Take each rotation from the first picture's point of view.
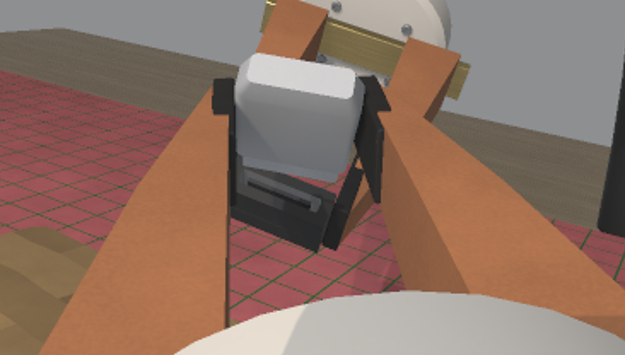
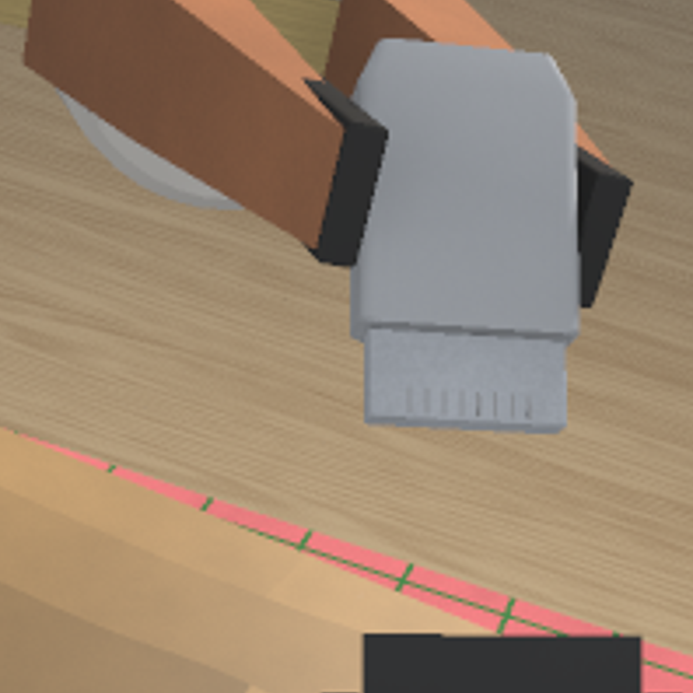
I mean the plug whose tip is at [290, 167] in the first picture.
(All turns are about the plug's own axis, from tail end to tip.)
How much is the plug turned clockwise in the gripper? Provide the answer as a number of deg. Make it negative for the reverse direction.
13
